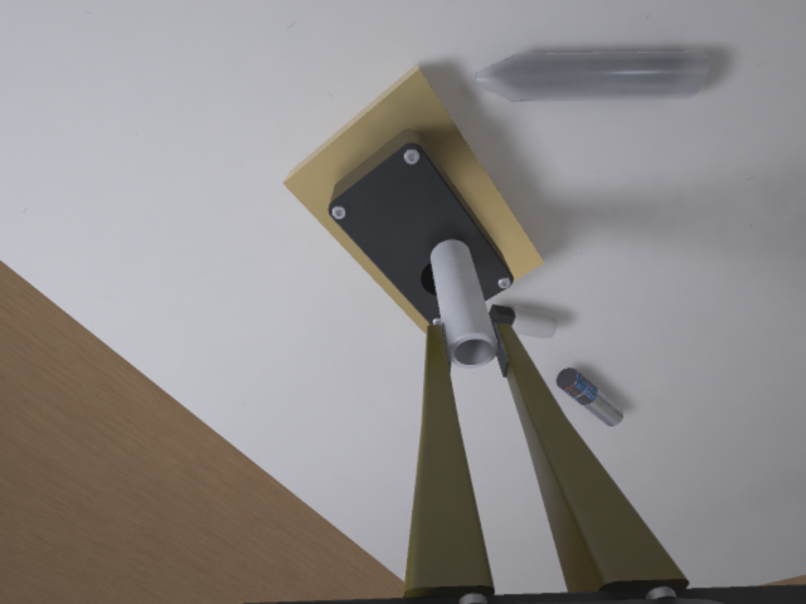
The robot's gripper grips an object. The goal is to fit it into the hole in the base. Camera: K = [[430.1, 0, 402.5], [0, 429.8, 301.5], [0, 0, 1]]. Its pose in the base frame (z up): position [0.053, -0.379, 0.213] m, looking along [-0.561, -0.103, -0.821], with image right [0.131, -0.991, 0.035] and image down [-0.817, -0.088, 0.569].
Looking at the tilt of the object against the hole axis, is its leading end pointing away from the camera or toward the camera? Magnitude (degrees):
5 deg toward

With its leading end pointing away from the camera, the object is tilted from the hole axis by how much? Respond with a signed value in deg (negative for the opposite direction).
-5

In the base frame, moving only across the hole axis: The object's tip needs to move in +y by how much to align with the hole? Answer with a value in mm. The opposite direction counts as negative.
-0.2

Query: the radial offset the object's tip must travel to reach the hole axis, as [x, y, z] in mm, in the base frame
[-16.6, -0.2, 0.0]

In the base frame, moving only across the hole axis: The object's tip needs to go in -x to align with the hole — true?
yes

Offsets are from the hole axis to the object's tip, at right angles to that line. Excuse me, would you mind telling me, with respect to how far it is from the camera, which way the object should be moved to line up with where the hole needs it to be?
Farther from the camera

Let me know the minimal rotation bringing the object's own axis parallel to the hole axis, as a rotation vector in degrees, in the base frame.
[-1, 5, 0]

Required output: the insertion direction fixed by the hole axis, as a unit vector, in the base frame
[0.00, 0.00, -1.00]
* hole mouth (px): x=442, y=277
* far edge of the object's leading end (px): x=453, y=272
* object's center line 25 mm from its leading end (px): x=457, y=288
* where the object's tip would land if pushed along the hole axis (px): x=448, y=249
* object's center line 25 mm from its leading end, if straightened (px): x=457, y=284
